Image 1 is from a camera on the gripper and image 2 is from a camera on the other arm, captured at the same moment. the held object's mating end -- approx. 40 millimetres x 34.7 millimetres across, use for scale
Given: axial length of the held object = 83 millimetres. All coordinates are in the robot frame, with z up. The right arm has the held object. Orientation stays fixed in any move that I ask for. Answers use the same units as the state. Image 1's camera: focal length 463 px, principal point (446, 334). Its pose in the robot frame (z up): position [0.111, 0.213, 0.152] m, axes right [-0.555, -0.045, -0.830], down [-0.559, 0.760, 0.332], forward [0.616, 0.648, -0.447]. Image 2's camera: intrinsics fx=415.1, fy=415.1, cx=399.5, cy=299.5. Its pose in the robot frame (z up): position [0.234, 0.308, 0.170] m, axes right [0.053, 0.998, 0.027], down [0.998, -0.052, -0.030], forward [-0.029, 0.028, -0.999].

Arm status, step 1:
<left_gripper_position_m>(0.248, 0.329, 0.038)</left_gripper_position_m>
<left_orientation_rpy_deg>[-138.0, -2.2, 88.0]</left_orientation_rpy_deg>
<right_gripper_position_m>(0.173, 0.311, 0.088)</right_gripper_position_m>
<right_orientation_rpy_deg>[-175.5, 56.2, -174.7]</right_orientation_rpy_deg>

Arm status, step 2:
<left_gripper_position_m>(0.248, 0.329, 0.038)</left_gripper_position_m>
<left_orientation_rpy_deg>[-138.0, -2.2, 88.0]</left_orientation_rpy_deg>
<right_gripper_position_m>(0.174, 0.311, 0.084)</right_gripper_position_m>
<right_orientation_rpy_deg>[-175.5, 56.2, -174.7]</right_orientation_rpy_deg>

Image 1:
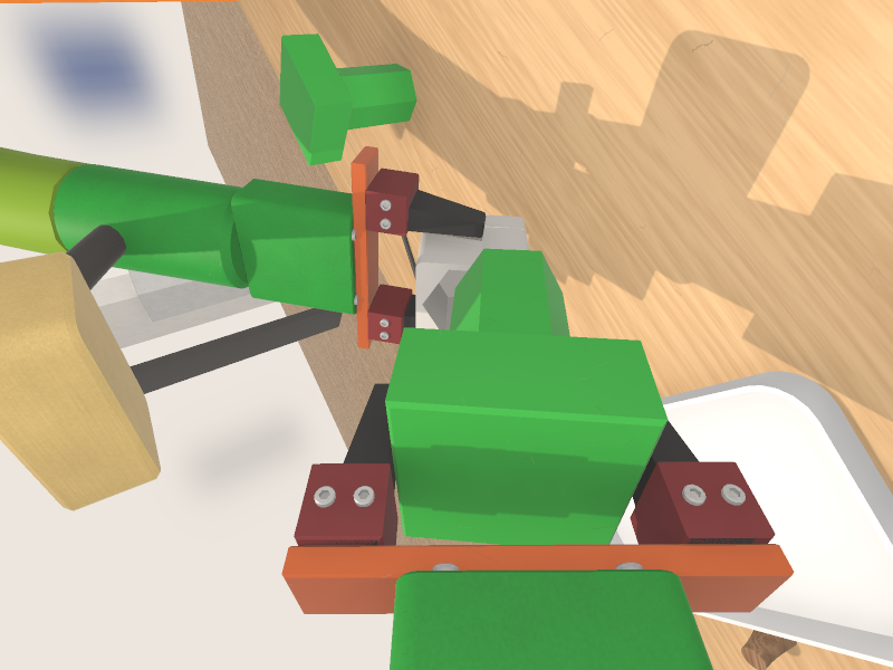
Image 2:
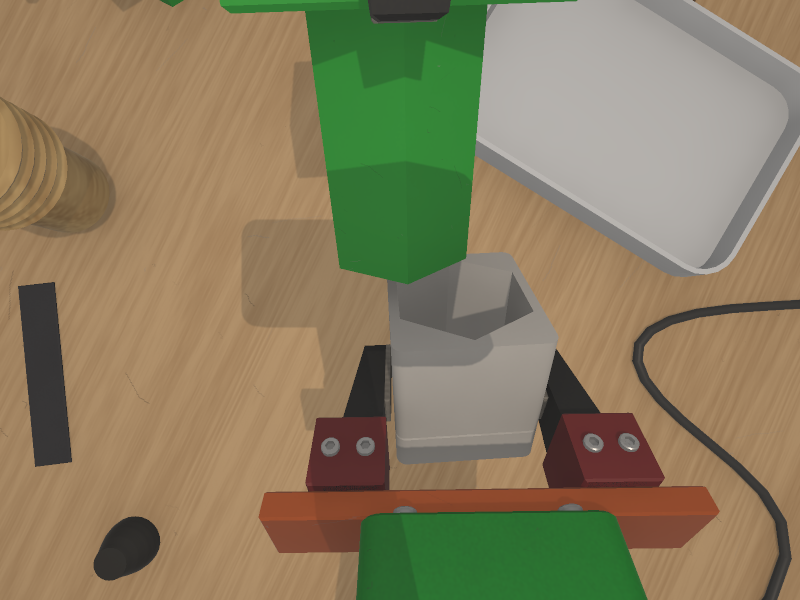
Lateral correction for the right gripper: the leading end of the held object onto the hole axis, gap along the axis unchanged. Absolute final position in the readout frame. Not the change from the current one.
(0.181, 0.327, 0.094)

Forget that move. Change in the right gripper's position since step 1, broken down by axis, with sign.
(0.001, 0.000, -0.004)

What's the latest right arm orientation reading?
[-175.5, 56.2, -174.7]
